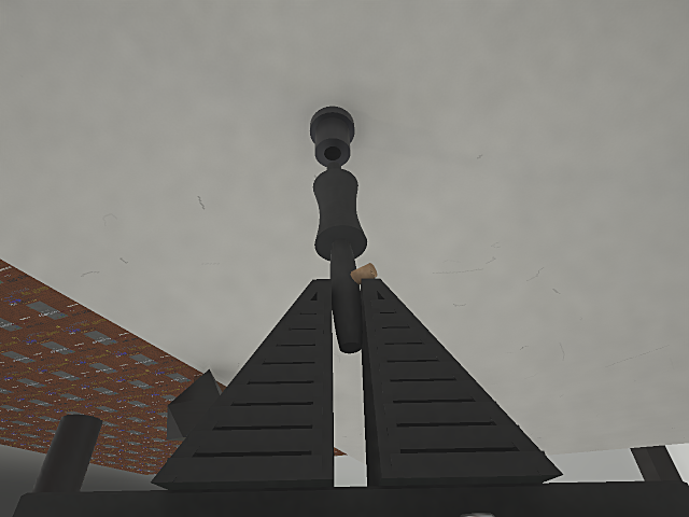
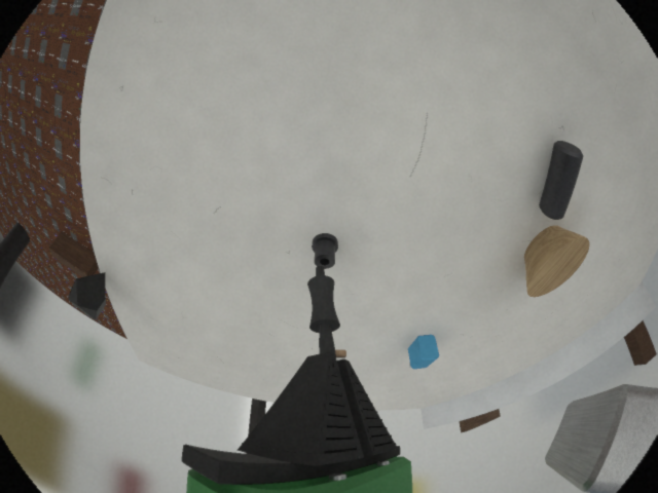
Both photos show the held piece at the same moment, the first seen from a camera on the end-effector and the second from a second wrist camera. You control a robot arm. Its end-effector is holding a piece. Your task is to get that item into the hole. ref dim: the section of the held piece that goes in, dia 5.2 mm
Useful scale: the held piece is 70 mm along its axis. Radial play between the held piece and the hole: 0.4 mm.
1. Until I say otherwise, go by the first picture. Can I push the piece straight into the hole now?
Not yet. Tilt the piece's rear end 2.4° left and 4.6° to the far side, pivoting on its leading end. Move the piece 3.7 mm to the near side. Then guide it straight in.
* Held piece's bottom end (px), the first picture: x=333, y=167
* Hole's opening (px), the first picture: x=332, y=153
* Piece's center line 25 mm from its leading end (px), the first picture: x=338, y=215
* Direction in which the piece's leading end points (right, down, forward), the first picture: [-0.06, -0.73, 0.68]
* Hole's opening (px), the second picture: x=324, y=261
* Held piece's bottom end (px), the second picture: x=319, y=268
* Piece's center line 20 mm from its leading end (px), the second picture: x=322, y=296
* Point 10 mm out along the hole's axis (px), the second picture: x=324, y=275
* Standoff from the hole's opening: 3.1 mm
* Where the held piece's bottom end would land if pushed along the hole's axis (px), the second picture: x=319, y=264
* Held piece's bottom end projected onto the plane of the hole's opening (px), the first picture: x=333, y=162
